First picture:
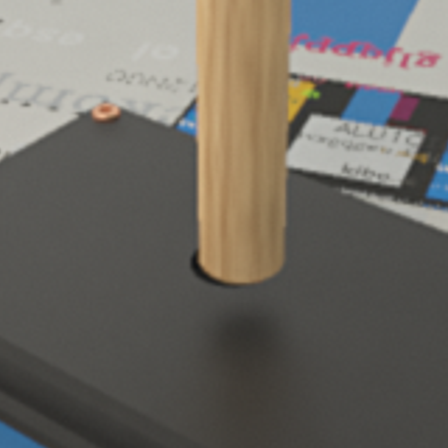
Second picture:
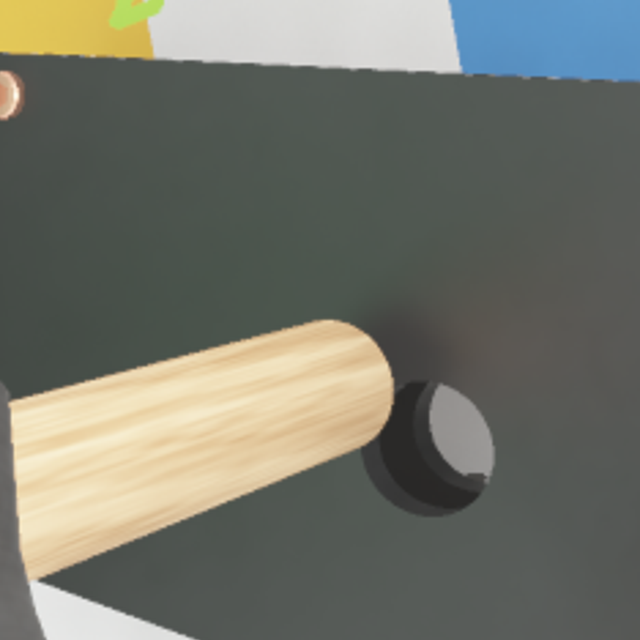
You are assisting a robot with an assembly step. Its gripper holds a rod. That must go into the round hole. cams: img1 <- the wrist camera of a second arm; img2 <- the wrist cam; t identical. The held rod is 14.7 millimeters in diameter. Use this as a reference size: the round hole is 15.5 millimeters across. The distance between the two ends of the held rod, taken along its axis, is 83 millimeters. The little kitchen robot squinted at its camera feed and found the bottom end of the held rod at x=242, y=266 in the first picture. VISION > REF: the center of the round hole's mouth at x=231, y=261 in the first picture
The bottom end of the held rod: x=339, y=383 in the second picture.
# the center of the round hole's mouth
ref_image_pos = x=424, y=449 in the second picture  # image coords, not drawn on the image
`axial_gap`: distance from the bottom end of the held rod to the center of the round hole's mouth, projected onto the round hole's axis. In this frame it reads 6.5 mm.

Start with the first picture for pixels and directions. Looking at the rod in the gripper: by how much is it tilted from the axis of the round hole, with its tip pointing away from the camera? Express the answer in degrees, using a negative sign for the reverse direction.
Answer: 0
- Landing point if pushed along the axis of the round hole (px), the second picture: x=366, y=375
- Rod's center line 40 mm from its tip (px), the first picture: x=243, y=61
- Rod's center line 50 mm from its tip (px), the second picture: x=51, y=479

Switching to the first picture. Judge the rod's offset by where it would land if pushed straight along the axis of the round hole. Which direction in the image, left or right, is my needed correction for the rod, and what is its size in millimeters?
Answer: Left, 1.9 mm

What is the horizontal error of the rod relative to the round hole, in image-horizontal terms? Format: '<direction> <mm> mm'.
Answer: right 1.9 mm
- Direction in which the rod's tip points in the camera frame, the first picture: [-0.02, 0.83, 0.56]

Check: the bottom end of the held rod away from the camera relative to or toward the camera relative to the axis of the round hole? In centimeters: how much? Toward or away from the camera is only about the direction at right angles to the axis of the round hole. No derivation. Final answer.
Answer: Toward, 1.05 cm

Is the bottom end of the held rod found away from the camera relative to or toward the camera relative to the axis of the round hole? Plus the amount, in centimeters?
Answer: Toward, 1.05 cm
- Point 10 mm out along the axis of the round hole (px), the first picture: x=230, y=217
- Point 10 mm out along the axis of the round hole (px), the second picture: x=384, y=466
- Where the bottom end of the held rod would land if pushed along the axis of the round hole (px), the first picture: x=242, y=295

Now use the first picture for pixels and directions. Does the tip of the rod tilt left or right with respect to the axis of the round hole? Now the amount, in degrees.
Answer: Left, 1 degree
